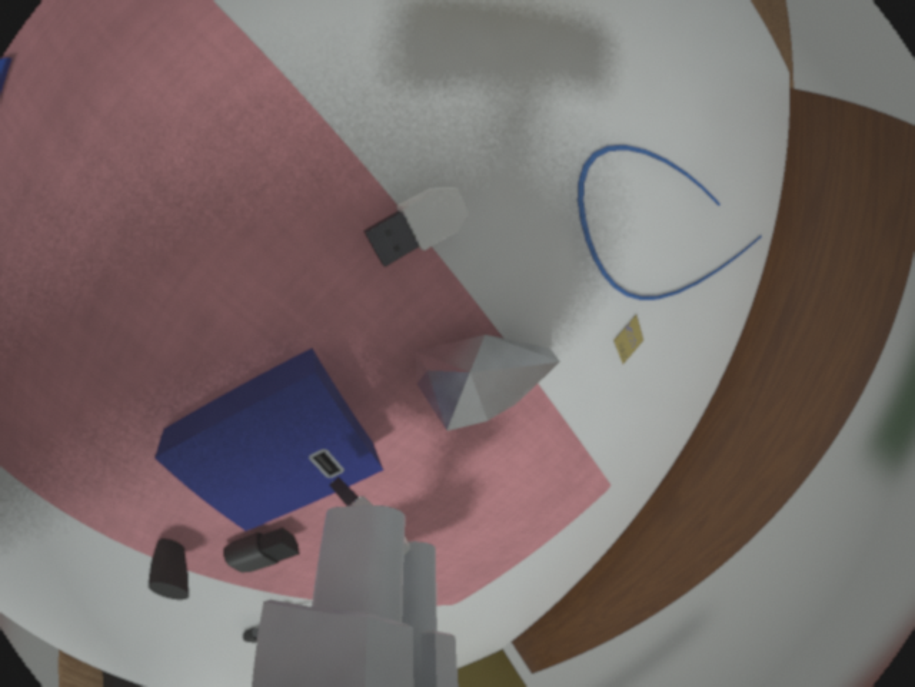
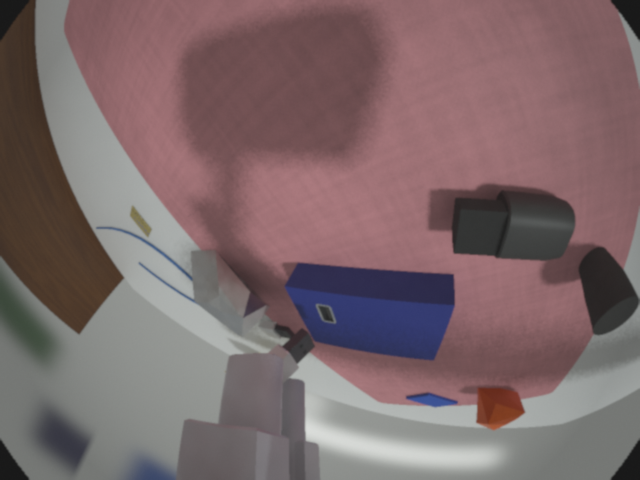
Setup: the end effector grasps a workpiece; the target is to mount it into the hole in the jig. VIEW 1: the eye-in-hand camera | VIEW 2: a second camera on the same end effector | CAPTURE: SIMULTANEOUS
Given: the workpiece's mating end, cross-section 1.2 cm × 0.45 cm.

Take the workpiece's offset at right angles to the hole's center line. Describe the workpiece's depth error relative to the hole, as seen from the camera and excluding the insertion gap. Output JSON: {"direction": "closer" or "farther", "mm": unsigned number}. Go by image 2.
{"direction": "farther", "mm": 1.8}

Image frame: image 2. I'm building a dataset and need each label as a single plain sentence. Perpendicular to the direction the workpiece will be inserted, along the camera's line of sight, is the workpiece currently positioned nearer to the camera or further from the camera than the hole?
It is positioned further from the camera.

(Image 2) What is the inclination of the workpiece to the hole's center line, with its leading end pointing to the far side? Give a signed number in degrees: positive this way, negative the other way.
-6

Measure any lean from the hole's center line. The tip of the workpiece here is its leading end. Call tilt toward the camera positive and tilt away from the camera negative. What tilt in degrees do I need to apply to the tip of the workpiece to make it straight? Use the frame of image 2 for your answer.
-6°
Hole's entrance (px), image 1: (327, 464)
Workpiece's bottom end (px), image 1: (341, 488)
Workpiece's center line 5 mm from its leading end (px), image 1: (350, 497)
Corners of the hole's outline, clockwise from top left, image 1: (311, 457), (324, 450), (341, 470), (329, 476)
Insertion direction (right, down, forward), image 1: [-0.42, -0.47, 0.78]
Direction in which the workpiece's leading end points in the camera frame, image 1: [-0.73, -0.33, 0.61]
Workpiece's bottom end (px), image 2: (308, 337)
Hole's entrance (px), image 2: (326, 314)
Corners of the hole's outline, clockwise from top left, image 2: (317, 305), (328, 307), (334, 322), (324, 320)
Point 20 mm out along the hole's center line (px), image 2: (310, 352)
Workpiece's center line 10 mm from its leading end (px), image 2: (292, 353)
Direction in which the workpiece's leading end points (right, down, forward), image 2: [0.67, -0.52, 0.53]
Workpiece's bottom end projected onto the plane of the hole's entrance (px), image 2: (319, 313)
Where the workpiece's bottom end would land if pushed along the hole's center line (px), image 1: (335, 459)
